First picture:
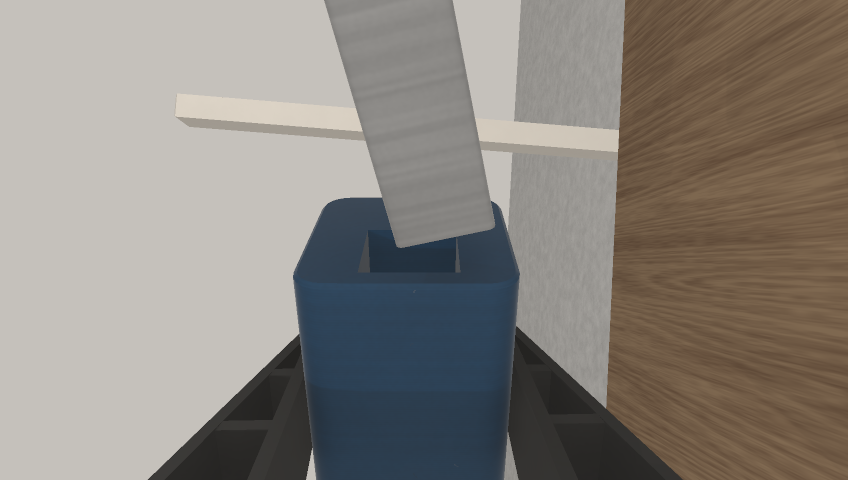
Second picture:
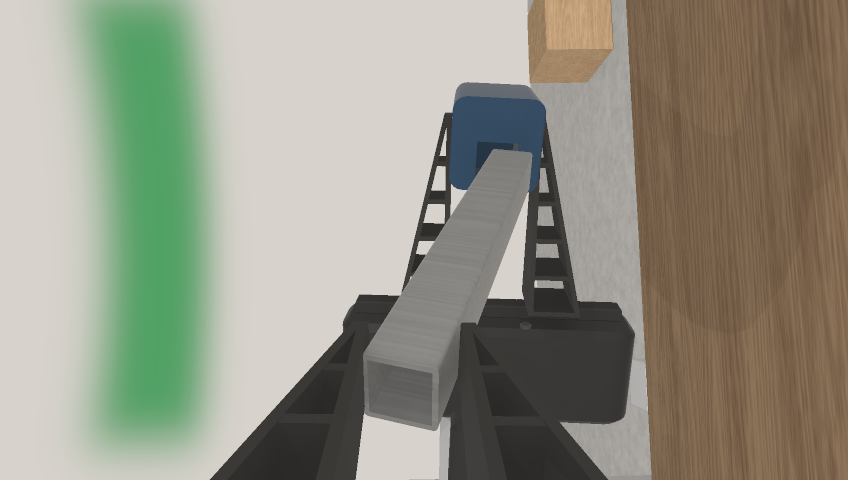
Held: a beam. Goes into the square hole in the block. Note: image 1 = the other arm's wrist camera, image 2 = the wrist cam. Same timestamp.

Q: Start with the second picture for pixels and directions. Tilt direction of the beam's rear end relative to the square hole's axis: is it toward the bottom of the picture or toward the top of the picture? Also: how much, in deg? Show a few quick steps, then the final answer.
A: Tip at [510, 169]
50 mm back along its center line: [483, 224]
If it were straight, that would be at [522, 213]
The difference has a component of 13.1 px toward the bottom of the picture
At about 3.16 px/mm, that's 13.1 / 3.16 = 4.1 mm
Its rear end leans asin(4.1 / 50) = 5° that way, so its tip points toward the top of the picture
=> Down, 5 degrees

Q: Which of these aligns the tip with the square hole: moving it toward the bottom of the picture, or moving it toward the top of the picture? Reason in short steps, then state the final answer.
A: Tip at [510, 169], square hole at [496, 162]
Gap along the axis ≈ 6.5 mm
Pushed straight in, it lands at [509, 165]
Its miss has a component of 2.5 px toward the bottom of the picture
Scale that way ≈ 2.53 px/mm
Offset = 2.5 / 2.53 = 1.0 mm
=> Up

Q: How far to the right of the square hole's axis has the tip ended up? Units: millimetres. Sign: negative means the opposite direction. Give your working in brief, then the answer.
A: Tip at [510, 169], square hole at [496, 162]
Gap along the axis ≈ 6.5 mm
Pushed straight in, it lands at [509, 165]
Its miss has a component of 13.7 px to the right
Scale that way ≈ 2.61 px/mm
Offset = 13.7 / 2.61 = 5.2 mm
=> 5.2

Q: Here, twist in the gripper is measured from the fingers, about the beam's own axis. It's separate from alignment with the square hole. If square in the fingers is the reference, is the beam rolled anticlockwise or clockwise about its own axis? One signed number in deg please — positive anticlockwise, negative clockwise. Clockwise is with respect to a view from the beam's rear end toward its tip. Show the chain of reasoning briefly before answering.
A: Across its tip, its midline runs from [491, 167] to [530, 171]
Square in the fingers, that would run from [491, 167] to [530, 172]
So it's rolled about 1° anticlockwise
=> 1

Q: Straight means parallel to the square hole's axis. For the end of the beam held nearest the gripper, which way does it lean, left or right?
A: left

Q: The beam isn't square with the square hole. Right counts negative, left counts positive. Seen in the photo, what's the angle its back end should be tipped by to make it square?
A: -13°
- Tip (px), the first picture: [443, 215]
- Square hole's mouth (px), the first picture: [410, 249]
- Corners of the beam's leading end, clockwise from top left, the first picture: [398, 203], [484, 185], [496, 228], [396, 249]
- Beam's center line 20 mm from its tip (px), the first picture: [414, 92]
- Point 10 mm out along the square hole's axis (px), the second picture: [497, 169]
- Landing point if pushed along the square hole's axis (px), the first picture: [442, 251]
